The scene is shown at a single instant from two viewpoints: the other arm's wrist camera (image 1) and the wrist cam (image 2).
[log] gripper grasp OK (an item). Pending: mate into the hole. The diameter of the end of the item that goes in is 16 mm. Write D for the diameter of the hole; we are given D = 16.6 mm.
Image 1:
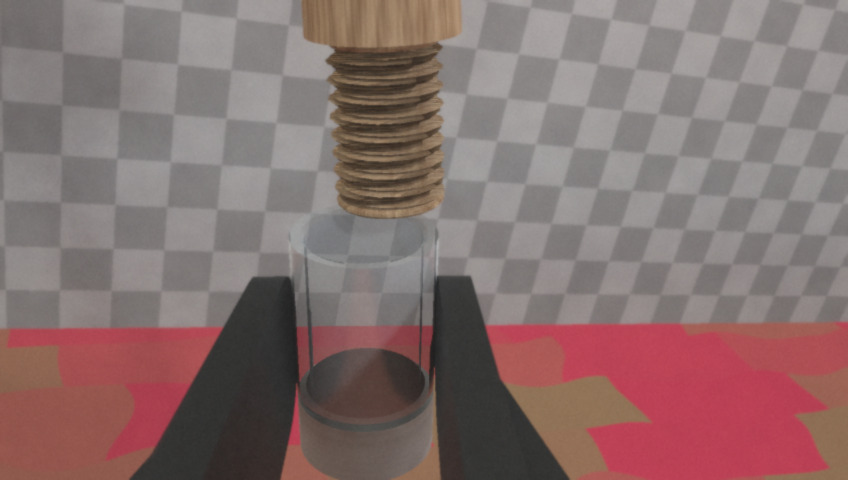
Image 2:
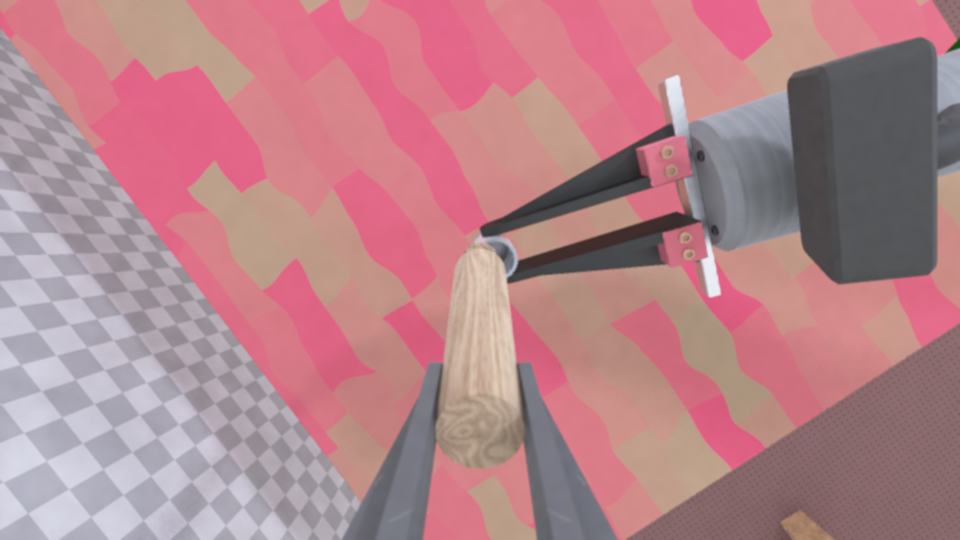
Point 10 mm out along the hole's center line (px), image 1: [363, 165]
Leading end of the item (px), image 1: [390, 200]
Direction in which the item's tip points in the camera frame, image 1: [0.03, 0.92, 0.40]
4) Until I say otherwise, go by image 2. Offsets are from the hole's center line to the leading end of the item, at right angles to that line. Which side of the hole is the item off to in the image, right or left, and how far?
Left, 7.7 mm
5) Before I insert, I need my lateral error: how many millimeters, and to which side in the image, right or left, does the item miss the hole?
7.7 mm, left
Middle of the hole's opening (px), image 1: [363, 233]
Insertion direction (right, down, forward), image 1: [-0.02, 0.89, 0.45]
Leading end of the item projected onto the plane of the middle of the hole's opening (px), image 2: [479, 257]
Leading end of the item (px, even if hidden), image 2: [479, 258]
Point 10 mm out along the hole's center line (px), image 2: [497, 264]
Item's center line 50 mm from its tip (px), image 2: [479, 296]
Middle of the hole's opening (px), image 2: [496, 259]
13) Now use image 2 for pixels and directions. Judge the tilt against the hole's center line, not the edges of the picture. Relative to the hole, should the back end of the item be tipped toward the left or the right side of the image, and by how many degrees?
Toward the right side, 2 degrees
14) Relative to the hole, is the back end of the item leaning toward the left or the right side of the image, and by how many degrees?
Toward the left side, 2 degrees
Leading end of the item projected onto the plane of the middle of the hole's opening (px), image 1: [390, 212]
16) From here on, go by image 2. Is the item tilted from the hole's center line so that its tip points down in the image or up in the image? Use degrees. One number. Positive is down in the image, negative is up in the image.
-4
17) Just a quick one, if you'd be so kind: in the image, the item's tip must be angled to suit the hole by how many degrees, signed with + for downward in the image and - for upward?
+4°
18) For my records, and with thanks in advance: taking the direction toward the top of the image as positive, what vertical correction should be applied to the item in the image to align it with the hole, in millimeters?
-1.2 mm
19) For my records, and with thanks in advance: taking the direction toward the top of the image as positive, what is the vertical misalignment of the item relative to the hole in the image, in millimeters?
+1.2 mm
